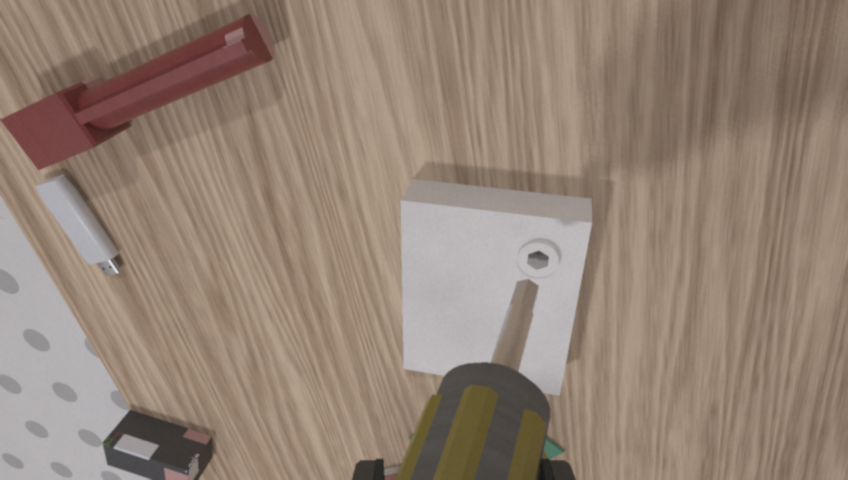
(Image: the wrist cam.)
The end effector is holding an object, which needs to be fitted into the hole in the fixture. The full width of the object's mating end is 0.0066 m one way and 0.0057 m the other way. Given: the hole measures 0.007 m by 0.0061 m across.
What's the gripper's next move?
Swing the object's rear end 5° right and 5° closer to the camera, pivoting on its tip. Shift the object 2 mm right and 5 mm farther from the camera. Then slide it straight in.
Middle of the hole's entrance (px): (537, 260)
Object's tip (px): (527, 287)
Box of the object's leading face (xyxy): [516, 278, 539, 296]
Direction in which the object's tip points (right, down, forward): [0.31, -0.58, 0.75]
